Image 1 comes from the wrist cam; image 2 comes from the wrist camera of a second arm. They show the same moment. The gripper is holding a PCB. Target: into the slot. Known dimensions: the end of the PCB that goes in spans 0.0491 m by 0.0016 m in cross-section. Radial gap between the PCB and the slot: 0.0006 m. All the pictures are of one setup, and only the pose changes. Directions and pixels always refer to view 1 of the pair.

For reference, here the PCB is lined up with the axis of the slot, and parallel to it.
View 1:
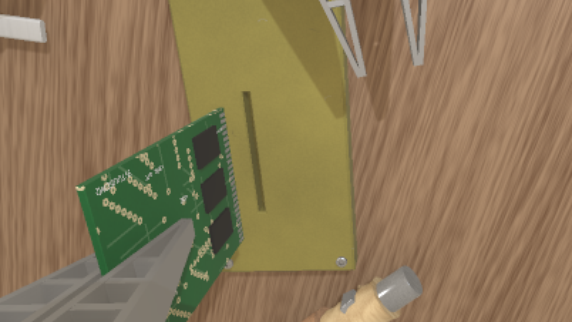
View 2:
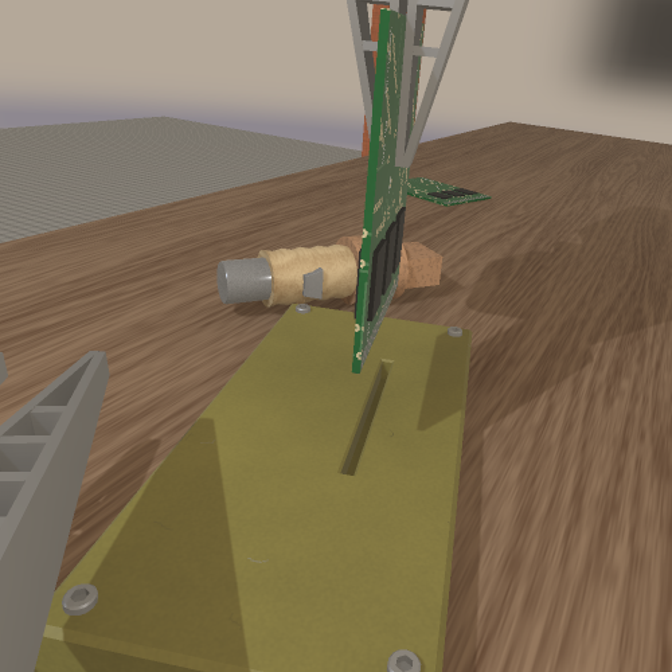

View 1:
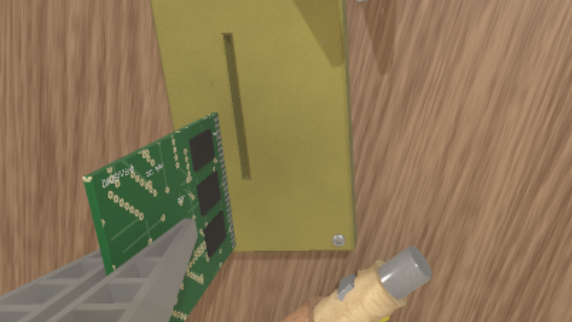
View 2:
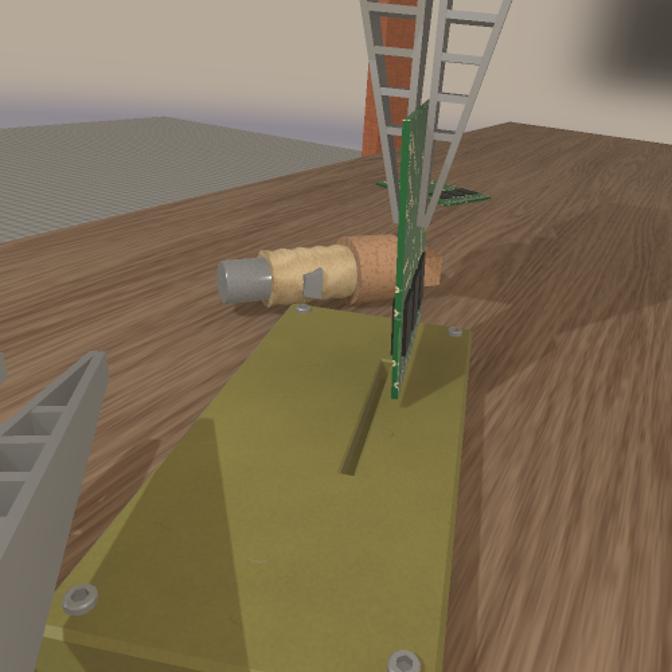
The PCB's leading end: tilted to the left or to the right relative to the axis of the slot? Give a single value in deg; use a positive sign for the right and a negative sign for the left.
-3.0
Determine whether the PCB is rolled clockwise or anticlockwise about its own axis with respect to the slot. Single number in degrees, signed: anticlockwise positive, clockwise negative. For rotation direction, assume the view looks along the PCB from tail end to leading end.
0.0
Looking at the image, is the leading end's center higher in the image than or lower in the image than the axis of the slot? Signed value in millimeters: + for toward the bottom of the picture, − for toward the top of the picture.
24.0
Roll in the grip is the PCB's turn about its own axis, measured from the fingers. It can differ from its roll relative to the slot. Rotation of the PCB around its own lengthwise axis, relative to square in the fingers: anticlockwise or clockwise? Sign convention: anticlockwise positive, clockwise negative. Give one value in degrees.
0.0
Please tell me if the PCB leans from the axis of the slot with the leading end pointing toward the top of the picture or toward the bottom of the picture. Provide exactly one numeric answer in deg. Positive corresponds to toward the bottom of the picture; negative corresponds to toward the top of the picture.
1.2
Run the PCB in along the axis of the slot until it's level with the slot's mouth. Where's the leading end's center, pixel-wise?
(229,177)
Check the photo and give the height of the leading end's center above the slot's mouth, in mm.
4.2
